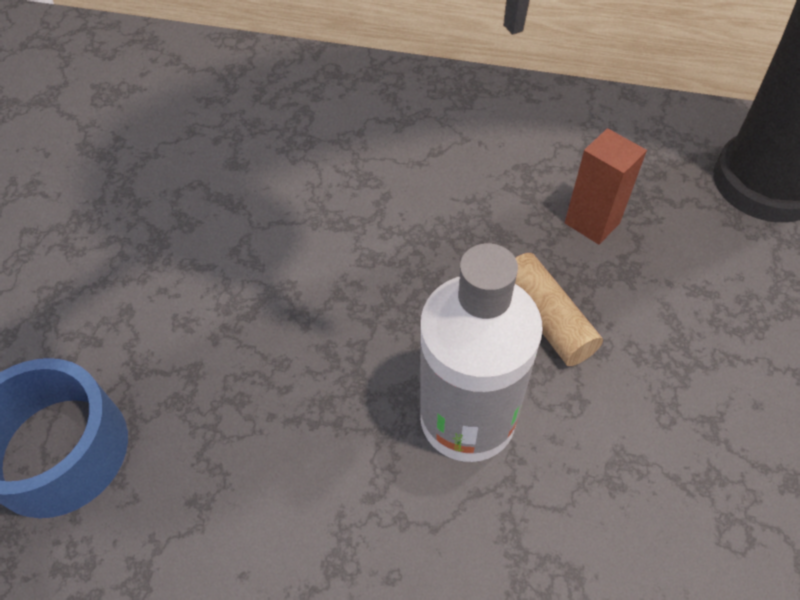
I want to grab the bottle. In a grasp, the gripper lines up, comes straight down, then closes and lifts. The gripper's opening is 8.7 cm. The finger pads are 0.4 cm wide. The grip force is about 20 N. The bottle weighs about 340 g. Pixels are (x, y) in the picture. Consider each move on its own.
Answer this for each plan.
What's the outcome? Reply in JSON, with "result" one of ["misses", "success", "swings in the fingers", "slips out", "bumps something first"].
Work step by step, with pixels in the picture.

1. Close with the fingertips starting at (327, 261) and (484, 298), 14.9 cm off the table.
Way in: a finger hits the bottle at (489, 265).
Answer: {"result": "bumps something first"}

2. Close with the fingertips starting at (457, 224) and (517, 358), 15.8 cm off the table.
Way in: clear.
The fingers overlap it by 1.9 cm from their tips.
Width at the pads: 2.7 cm
Once gripped, the pads press on it head-on.
Weight: about 340 g
Center of mass: (474, 367), 0.1 cm horizontally from the middle of where it's gripped
The pads can hold that.
Answer: {"result": "success"}

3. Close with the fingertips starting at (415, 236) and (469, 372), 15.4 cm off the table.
Way in: clear.
Between the pads: nothing. They close 0.7 cm to the side of it.
Answer: {"result": "misses"}

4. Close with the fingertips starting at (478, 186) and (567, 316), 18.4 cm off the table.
Way in: clear.
Between the pads: nothing. They close 0.8 cm short of it.
Answer: {"result": "misses"}

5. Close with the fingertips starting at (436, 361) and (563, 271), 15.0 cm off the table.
Way in: clear.
The fingers overlap it by 2.6 cm from their tips.
They meet a corner or a slope.
That's too steep for friction to hold.
Answer: {"result": "slips out"}

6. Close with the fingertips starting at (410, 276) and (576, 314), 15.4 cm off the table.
Way in: clear.
The fingers overlap it by 2.2 cm from their tips.
Width at the pads: 2.7 cm
Once gripped, the pads press on it head-on.
Weight: about 340 g
Center of mass: (474, 367), 0.3 cm horizontally from the middle of where it's gripped
The pads can hold that.
Answer: {"result": "success"}
